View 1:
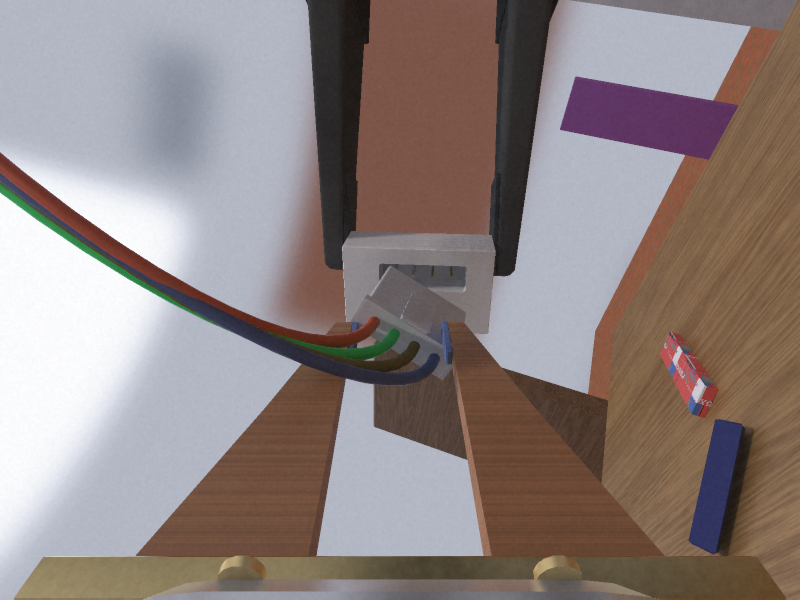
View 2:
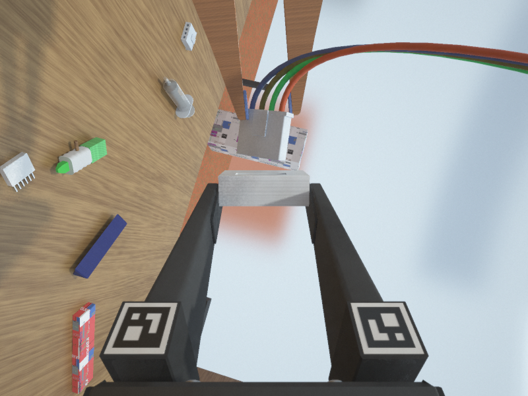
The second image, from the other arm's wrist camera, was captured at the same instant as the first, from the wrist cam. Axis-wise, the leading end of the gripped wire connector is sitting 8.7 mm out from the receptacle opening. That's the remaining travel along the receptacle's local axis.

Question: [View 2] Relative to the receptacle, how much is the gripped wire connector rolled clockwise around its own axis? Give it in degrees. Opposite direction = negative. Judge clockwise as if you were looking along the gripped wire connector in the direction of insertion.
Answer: 29
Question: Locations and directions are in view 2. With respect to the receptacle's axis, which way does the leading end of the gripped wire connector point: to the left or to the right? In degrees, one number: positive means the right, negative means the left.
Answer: -7
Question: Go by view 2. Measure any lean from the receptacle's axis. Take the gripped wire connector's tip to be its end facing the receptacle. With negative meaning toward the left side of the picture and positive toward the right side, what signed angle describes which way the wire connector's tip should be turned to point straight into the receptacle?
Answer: +7°
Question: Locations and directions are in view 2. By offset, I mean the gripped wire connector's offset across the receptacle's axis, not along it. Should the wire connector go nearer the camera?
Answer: Yes
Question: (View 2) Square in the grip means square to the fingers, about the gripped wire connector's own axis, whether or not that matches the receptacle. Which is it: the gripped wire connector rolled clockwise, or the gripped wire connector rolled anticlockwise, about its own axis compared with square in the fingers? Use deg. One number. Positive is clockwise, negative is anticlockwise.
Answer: 30
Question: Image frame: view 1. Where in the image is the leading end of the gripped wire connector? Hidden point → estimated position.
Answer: (421, 299)
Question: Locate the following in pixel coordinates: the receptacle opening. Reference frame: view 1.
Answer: (422, 278)
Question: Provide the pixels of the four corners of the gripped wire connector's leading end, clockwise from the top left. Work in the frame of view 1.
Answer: (390, 264), (467, 312), (452, 332), (377, 286)
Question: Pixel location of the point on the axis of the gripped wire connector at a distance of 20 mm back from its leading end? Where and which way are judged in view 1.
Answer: (408, 331)
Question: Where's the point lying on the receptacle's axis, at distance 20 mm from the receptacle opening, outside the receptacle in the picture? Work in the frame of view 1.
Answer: (419, 306)
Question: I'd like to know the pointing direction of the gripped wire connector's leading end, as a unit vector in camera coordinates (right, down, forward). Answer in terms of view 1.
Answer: [0.22, -0.42, 0.88]
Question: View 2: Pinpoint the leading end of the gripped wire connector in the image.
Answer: (260, 157)
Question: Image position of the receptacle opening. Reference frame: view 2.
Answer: (260, 173)
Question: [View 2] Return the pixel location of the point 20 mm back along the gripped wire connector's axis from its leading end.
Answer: (265, 119)
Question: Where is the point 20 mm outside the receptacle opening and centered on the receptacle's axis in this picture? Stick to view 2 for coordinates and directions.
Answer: (260, 136)
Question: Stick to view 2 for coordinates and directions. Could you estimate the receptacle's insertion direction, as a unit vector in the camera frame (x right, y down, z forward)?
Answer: [0.00, 0.98, 0.19]
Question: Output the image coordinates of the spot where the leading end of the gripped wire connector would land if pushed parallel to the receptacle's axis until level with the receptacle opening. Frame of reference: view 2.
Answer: (260, 173)
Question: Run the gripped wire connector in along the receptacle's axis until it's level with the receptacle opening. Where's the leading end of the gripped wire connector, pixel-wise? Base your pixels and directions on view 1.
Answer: (423, 287)
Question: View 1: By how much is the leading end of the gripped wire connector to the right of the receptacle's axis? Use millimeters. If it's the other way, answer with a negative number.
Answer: 0.6
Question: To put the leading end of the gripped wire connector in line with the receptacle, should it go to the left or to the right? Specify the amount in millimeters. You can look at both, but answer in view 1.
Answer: Left, 0.6 mm
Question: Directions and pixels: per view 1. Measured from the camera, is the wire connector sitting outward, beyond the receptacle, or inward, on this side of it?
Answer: Outward
